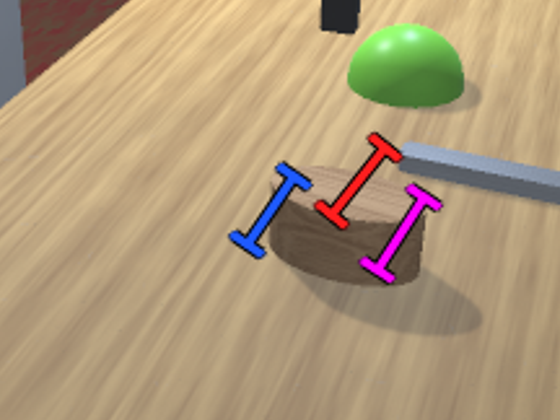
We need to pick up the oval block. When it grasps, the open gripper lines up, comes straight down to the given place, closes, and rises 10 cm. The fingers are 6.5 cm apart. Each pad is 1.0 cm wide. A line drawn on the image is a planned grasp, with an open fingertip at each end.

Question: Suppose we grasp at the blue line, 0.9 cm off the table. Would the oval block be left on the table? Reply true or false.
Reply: true
